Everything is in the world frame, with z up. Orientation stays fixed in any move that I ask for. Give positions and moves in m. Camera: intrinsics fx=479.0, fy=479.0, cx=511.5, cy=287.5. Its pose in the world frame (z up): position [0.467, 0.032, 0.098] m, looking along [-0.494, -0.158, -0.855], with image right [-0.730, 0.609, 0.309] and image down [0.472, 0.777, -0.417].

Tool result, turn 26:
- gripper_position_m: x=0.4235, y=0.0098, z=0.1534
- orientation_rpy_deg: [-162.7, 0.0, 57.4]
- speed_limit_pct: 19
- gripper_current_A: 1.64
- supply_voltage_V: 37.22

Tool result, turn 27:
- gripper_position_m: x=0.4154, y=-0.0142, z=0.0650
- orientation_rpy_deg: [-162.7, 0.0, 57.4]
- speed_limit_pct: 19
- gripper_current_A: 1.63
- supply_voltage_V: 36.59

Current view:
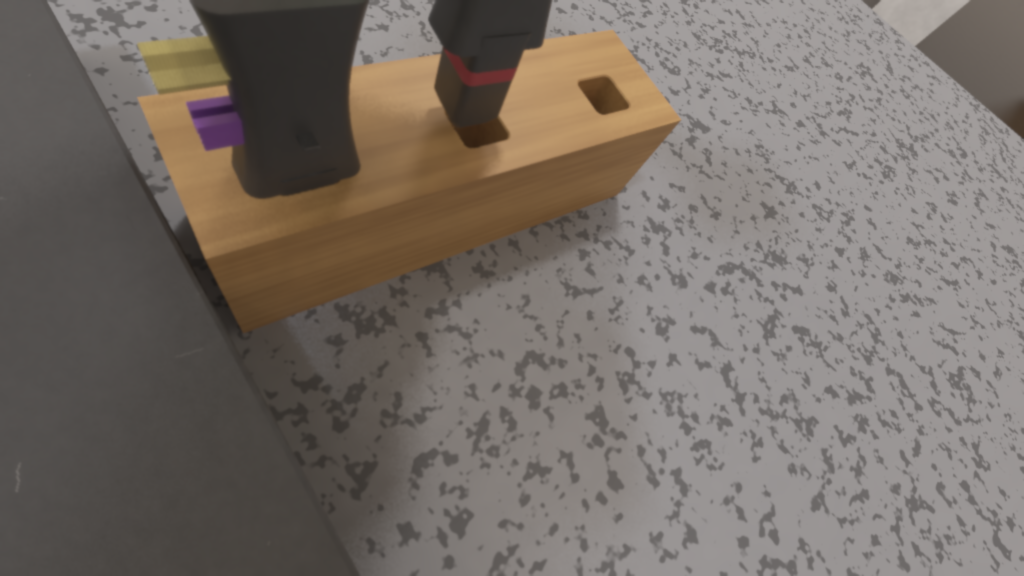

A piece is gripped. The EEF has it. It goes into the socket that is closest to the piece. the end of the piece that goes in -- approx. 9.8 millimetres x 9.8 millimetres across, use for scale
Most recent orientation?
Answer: [-162.7, 0.0, 57.4]
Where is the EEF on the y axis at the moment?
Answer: -0.0142
